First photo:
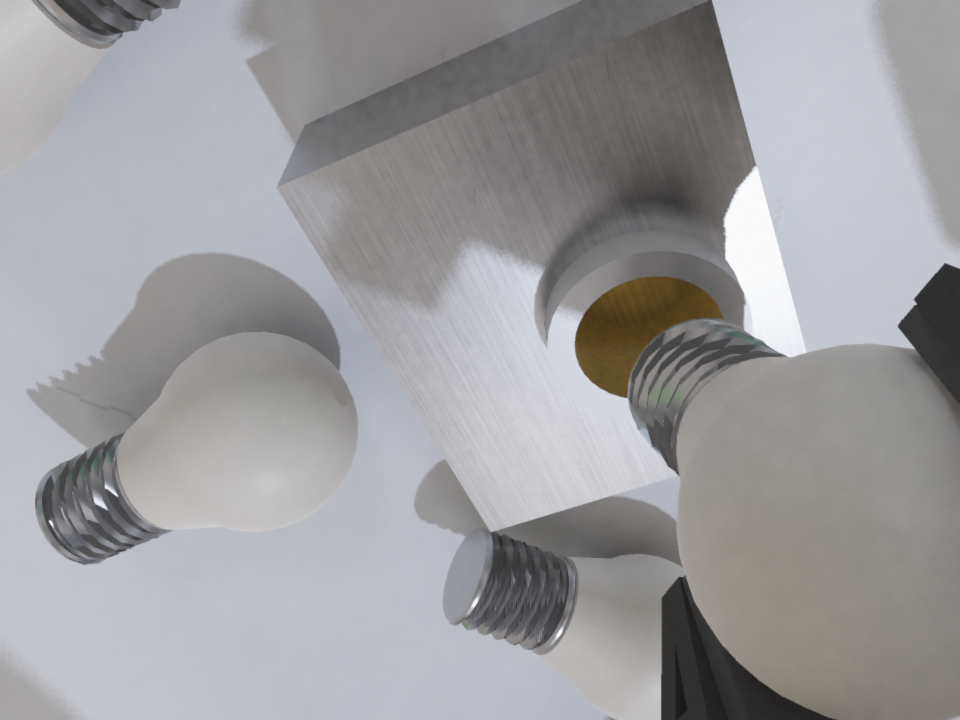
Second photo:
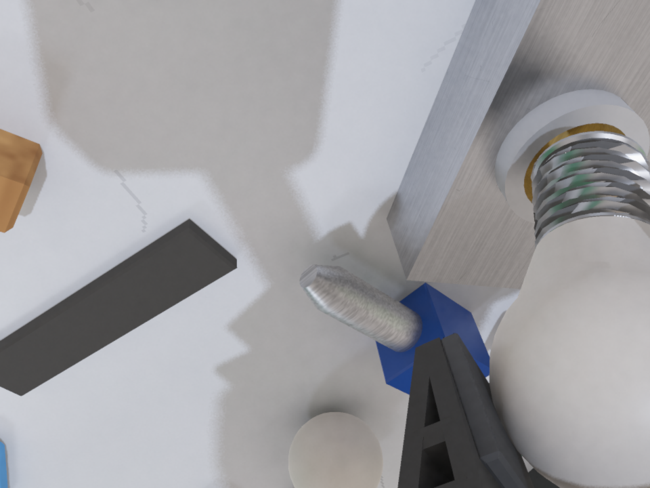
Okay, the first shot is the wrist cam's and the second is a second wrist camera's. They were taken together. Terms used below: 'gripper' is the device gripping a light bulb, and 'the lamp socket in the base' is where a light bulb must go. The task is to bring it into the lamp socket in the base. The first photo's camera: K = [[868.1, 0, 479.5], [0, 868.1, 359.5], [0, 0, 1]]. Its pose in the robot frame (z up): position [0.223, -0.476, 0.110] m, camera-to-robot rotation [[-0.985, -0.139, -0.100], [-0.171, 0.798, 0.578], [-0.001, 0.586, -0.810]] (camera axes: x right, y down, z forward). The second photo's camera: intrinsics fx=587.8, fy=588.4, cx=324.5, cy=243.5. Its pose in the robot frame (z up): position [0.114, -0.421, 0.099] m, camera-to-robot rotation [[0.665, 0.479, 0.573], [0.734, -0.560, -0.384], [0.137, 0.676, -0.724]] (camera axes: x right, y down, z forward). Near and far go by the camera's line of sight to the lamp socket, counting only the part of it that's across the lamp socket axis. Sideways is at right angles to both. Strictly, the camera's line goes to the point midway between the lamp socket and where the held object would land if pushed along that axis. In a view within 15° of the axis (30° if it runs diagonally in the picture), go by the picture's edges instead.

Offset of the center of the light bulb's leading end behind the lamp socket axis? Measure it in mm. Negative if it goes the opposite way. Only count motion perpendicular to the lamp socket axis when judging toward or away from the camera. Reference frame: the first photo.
3.6
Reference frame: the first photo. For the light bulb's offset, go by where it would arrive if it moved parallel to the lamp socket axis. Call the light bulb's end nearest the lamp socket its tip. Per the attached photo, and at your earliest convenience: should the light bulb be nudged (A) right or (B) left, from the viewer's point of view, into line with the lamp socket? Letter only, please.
B
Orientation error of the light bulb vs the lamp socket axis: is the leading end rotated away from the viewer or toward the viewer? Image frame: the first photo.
away
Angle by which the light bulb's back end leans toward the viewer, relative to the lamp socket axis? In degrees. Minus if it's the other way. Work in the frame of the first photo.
15
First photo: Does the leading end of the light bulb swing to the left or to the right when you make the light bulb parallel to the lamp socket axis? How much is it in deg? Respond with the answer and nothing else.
14 deg right
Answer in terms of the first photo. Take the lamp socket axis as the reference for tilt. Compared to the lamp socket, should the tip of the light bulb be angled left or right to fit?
Right.
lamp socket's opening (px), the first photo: (649, 340)
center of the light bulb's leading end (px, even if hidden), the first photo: (694, 385)
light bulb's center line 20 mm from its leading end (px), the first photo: (773, 452)
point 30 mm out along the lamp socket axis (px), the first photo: (700, 525)
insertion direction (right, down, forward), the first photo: [0.00, -0.59, 0.81]
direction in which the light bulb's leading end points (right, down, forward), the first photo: [-0.14, -0.29, 0.95]
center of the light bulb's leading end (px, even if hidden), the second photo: (588, 169)
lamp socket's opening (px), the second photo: (576, 169)
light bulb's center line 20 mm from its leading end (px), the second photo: (600, 274)
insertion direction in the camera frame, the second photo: [-0.14, -0.68, 0.72]
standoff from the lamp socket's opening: 5.9 mm
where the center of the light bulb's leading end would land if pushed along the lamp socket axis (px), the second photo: (571, 148)
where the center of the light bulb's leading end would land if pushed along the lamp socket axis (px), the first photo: (684, 355)
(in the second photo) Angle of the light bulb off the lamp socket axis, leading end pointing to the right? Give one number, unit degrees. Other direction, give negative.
20
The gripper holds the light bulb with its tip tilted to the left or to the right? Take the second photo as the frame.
The tip is tilted to the right.
